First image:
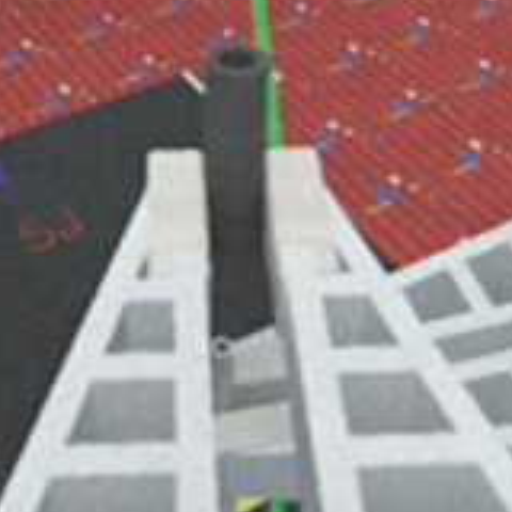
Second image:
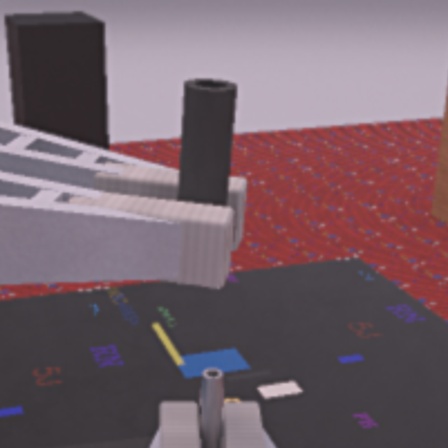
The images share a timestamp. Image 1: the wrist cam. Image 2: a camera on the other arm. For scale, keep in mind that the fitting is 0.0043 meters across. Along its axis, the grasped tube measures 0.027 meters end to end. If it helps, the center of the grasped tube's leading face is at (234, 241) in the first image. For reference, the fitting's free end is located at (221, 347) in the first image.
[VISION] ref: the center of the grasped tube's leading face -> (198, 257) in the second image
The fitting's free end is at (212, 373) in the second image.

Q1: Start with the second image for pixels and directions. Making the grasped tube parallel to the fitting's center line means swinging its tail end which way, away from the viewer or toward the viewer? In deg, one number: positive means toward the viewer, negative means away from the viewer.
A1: 1
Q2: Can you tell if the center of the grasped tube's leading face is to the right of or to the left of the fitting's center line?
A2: Left
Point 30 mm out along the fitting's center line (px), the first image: (229, 173)
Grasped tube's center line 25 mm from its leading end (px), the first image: (236, 71)
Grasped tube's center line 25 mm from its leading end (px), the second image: (210, 95)
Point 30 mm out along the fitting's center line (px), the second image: (217, 204)
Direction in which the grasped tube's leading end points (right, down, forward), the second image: [-0.05, 0.89, 0.46]
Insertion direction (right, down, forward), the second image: [0.00, 0.88, 0.47]
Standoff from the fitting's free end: 21 mm
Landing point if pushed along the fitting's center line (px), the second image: (195, 374)
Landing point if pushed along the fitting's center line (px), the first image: (228, 362)
